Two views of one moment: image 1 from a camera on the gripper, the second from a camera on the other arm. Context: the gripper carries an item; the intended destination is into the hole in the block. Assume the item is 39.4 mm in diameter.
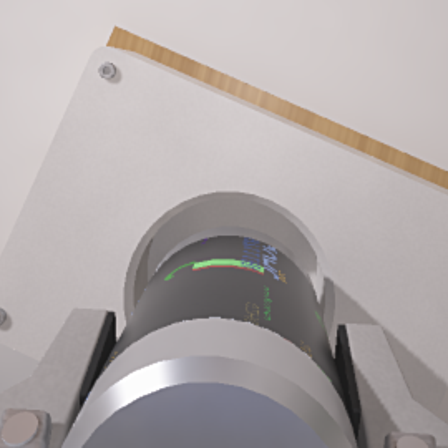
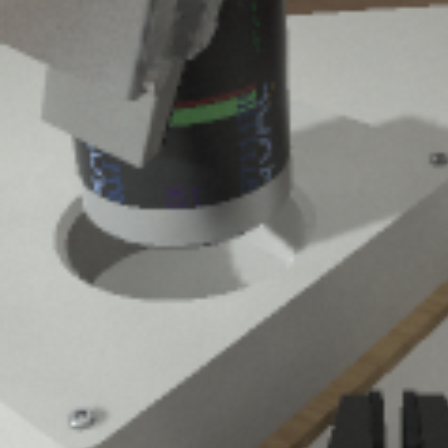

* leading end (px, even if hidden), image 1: (231, 311)
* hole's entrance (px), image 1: (228, 298)
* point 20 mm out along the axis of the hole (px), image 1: (224, 338)
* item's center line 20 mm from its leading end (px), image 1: (226, 355)
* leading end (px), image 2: (187, 196)
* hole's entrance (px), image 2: (184, 221)
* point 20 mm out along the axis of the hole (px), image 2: (175, 128)
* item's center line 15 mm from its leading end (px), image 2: (180, 125)
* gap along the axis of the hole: 5.3 mm
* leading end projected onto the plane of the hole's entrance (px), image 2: (189, 220)
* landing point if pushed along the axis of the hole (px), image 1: (232, 302)

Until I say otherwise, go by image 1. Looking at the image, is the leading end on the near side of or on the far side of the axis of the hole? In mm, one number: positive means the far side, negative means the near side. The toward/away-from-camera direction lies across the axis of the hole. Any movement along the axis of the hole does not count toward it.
0.8

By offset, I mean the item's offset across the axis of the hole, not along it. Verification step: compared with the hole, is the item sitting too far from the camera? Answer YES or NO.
YES

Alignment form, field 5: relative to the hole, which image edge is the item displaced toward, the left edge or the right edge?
Right edge

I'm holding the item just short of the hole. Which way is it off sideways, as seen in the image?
Right.

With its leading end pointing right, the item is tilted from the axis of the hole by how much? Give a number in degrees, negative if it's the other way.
0
